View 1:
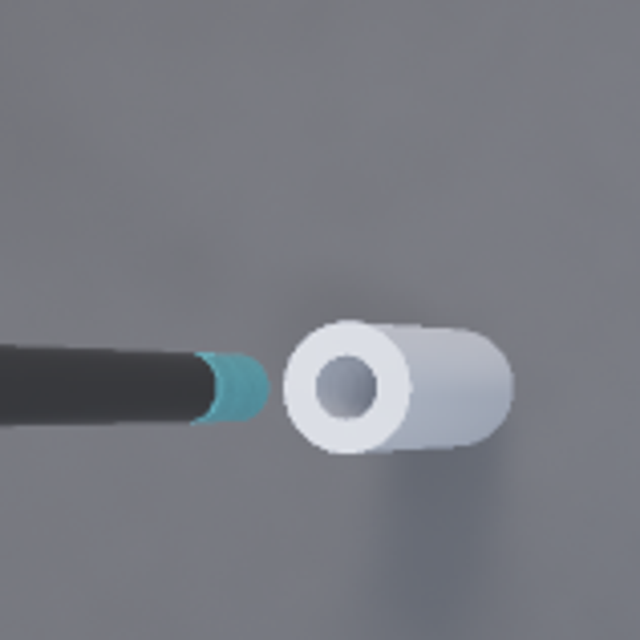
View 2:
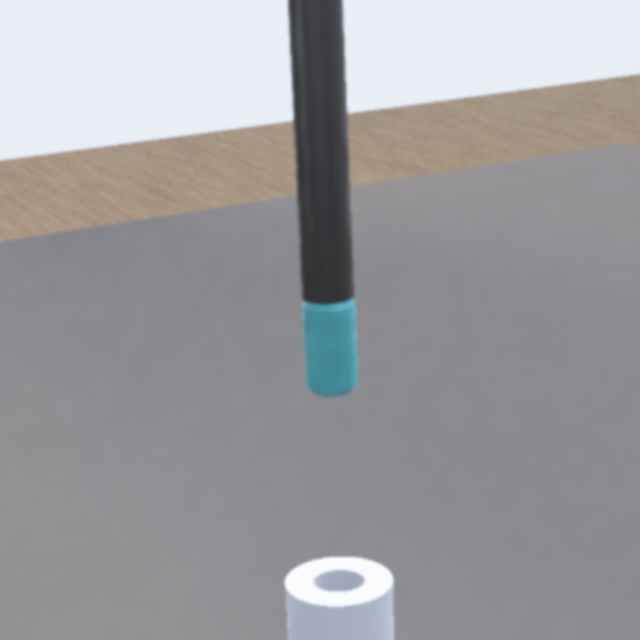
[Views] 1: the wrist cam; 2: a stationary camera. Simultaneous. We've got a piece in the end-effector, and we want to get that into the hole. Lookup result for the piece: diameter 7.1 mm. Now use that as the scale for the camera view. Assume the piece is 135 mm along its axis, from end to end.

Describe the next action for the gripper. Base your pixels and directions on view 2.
It's lined up and straight, so slide it straight in.
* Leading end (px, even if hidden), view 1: (241, 388)
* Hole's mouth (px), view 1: (346, 387)
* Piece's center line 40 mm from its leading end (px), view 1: (53, 386)
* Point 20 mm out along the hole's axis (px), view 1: (276, 387)
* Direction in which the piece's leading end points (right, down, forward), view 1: [0.60, 0.00, 0.80]
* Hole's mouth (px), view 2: (338, 580)
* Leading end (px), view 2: (332, 390)
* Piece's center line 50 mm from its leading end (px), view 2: (316, 19)
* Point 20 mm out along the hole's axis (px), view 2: (334, 452)
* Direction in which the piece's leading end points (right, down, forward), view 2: [0.04, 0.93, 0.37]
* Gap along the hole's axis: 29 mm
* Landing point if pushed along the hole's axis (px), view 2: (338, 580)
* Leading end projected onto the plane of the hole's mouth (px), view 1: (345, 388)
